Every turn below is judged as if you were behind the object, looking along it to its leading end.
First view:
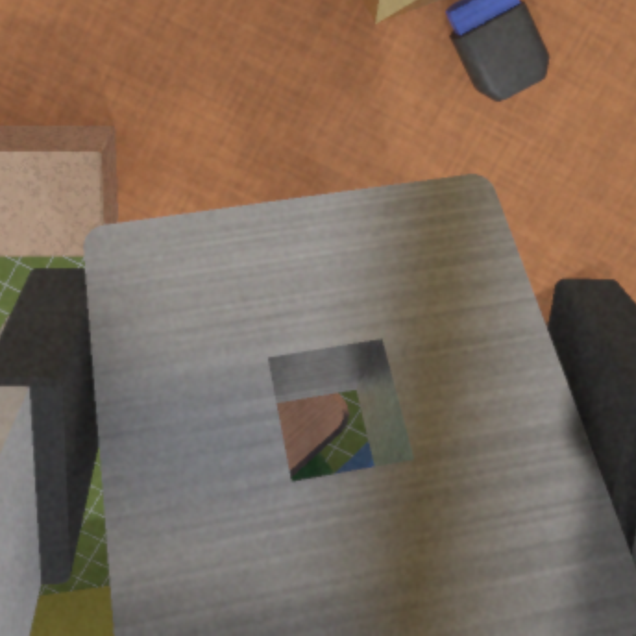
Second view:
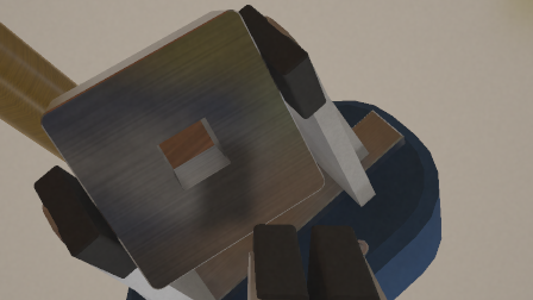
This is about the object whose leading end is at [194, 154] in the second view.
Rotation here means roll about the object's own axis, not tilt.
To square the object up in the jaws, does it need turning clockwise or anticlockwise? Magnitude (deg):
clockwise, 10°
